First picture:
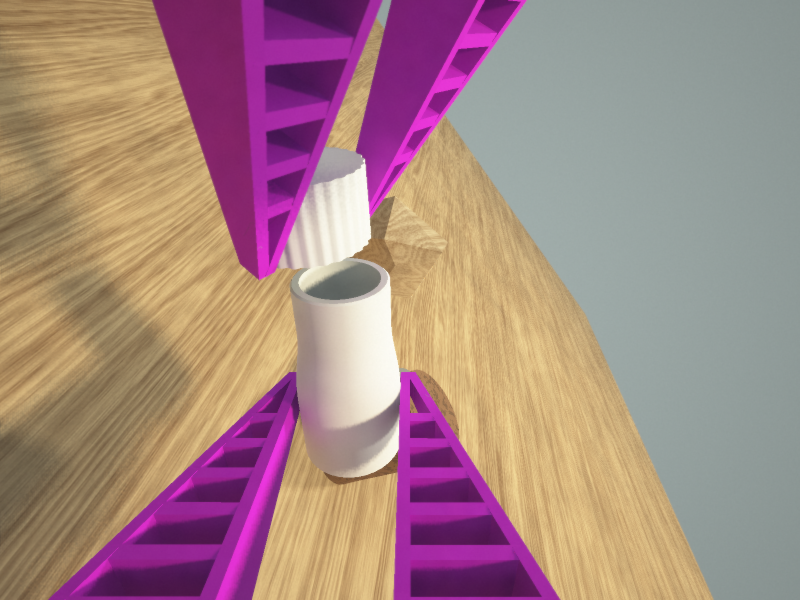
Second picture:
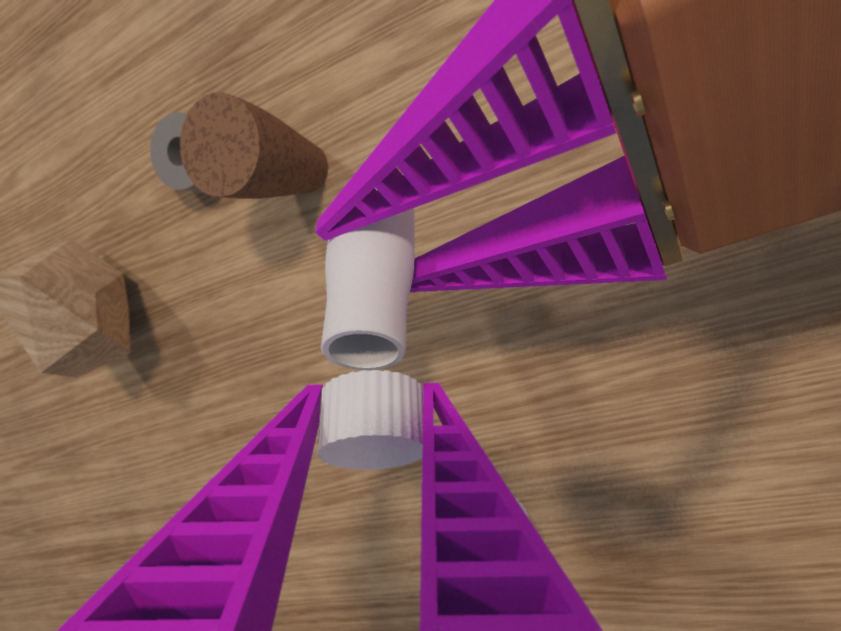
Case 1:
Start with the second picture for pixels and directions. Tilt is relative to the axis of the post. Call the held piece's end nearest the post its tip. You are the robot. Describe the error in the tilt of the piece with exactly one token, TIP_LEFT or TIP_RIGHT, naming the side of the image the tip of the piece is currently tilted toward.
TIP_LEFT

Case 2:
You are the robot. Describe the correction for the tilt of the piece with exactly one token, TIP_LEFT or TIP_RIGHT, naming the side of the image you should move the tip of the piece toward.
TIP_RIGHT

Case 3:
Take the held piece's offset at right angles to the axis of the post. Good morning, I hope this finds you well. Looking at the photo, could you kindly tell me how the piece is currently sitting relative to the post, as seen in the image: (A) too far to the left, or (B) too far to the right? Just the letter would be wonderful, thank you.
B

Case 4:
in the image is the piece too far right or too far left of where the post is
too far right

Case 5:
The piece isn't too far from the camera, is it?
Yes, it is.

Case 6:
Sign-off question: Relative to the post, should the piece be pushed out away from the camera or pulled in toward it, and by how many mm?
In toward the camera, 5 mm
